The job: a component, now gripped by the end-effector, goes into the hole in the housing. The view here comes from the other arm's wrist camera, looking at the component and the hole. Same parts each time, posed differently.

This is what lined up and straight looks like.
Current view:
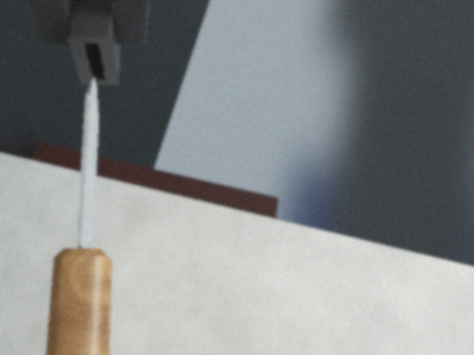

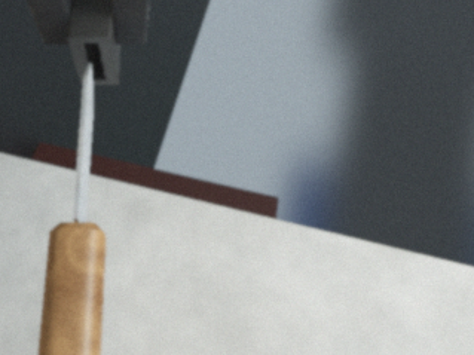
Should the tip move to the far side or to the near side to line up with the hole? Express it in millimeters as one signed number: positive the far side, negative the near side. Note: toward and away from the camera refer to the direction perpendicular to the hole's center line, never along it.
-2.9
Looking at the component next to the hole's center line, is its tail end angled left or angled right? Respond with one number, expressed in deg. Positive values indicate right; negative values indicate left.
-0.4
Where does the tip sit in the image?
(90, 67)
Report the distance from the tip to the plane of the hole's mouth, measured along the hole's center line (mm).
0.3 mm
